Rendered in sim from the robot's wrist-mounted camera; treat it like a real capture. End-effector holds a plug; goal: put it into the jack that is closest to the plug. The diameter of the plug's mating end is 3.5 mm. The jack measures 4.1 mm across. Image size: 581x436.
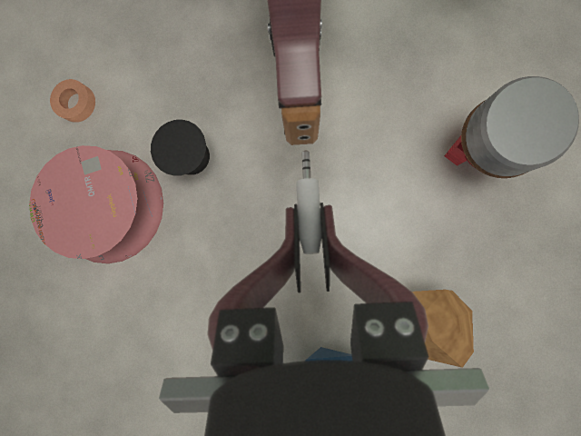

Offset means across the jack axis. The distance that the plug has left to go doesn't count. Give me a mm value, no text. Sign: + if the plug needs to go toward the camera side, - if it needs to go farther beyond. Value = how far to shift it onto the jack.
2.3
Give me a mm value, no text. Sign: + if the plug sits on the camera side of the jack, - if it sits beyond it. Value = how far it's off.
-2.3
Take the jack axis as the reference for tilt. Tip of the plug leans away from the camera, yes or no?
Yes
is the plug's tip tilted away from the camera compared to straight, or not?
yes
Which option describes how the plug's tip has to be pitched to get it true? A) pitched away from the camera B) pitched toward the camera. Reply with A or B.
B
